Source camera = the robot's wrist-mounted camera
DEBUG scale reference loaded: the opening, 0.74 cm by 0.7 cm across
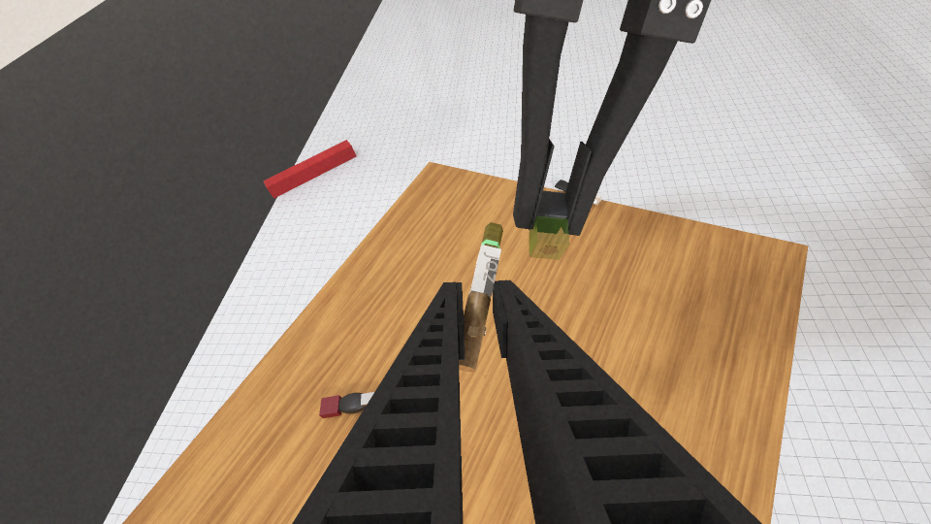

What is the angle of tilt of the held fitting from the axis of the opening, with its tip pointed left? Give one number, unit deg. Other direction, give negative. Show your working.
Tip at [494, 226]
30 mm back along its center line: [476, 310]
If it were straight, that would be at [493, 309]
The difference has a component of 17.2 px left
At about 3.21 px/mm, that's 17.2 / 3.21 = 5.4 mm
Its rear end leans asin(5.4 / 30) = 10° that way, so its tip points right
So: -10
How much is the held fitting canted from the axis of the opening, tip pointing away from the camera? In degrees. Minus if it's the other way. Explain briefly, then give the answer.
Tip at [494, 226]
30 mm back along its center line: [476, 310]
If it were straight, that would be at [493, 309]
The difference has a component of 2.5 px away from the camera
At about 1.2 px/mm, that's 2.5 / 1.2 = 2.1 mm
Its rear end leans asin(2.1 / 30) = 4° that way, so its tip points towards the camera
So: -4
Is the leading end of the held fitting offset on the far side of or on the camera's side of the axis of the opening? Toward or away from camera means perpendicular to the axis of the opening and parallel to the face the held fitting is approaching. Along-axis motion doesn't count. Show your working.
Tip at [494, 226], opening at [548, 251]
Gap along the axis ≈ 1.2 mm
Pushed straight in, it lands at [495, 223]
Its miss has a component of 28.4 px towards the camera
Scale that way ≈ 1.43 px/mm
Offset = 28.4 / 1.43 = 19.9 mm
So: camera's side
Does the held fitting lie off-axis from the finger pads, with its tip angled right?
yes
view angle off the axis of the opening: 61 degrees
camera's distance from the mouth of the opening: 16.4 cm
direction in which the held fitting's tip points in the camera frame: [0.22, -0.90, 0.37]
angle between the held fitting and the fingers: 49 degrees
